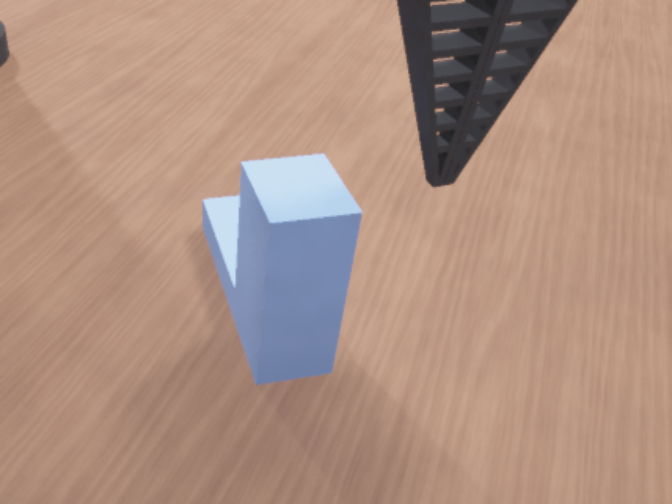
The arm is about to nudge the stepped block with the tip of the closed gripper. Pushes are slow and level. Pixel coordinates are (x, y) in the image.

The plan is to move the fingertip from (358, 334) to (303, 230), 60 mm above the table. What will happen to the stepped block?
It slides along with almost no turn.
